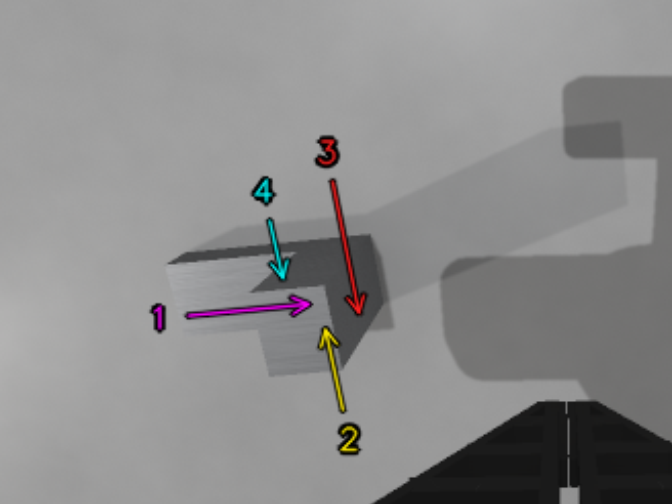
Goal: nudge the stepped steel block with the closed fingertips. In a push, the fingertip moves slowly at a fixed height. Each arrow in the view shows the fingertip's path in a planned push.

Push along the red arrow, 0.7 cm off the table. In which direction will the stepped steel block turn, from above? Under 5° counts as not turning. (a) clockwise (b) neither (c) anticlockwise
a
